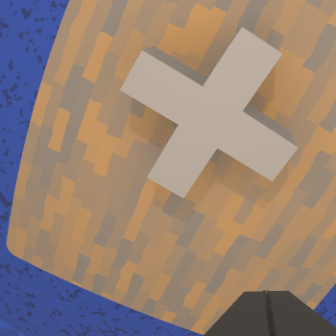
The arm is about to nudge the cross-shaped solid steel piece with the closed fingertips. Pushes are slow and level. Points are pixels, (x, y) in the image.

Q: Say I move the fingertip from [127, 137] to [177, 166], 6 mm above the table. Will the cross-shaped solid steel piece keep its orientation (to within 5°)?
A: No
